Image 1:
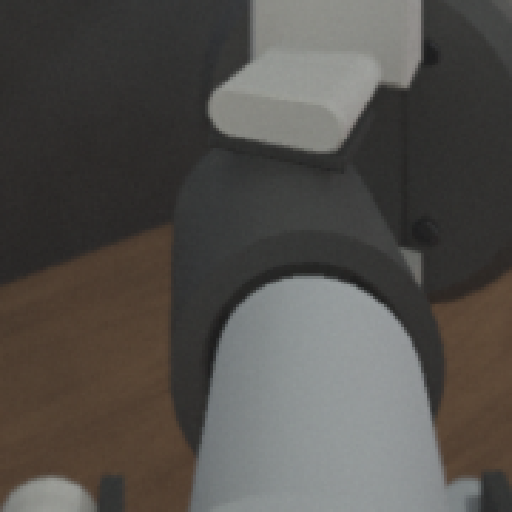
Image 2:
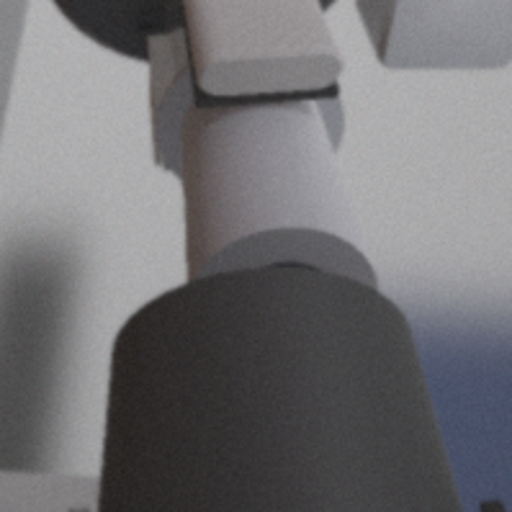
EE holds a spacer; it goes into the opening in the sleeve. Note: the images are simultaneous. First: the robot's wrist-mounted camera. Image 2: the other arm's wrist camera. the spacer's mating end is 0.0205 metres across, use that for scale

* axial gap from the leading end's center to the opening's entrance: 5.2 mm
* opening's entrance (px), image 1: (307, 370)
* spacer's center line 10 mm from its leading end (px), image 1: (318, 466)
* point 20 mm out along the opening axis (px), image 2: (244, 182)
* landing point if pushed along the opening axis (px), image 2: (290, 357)
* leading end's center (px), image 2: (283, 302)
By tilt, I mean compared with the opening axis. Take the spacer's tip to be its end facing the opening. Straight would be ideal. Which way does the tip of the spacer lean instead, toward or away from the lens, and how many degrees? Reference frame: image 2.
Toward the lens, 10°
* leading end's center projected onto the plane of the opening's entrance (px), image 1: (308, 343)
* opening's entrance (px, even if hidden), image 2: (261, 357)
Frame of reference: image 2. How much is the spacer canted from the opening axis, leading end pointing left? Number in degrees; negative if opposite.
-3
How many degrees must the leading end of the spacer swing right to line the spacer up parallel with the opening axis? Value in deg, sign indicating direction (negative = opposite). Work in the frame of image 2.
-3
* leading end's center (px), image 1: (317, 379)
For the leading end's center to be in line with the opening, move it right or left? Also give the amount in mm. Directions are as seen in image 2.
left, 2.9 mm
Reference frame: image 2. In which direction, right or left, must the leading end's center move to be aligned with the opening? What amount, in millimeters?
left, 2.9 mm
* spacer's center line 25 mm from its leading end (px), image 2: (254, 142)
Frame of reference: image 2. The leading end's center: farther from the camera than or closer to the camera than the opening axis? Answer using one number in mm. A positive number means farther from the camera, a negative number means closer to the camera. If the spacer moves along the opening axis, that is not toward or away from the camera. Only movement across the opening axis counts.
0.4
